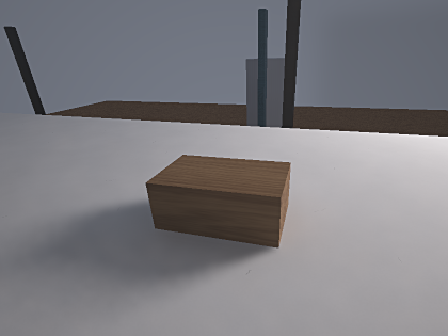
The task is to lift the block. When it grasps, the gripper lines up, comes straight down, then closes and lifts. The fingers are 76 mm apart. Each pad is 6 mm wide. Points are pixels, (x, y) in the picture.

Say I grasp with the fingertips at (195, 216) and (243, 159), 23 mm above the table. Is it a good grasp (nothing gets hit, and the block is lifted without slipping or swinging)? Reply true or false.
true
